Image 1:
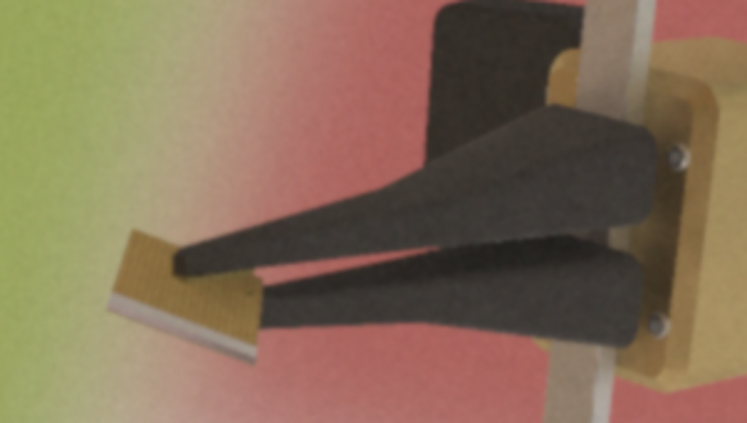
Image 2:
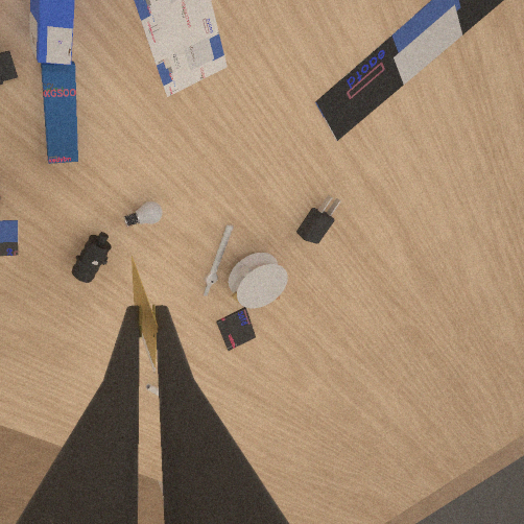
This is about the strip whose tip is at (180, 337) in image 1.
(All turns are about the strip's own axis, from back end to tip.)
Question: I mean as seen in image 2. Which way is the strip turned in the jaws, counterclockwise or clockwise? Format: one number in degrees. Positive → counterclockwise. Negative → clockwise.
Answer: 18
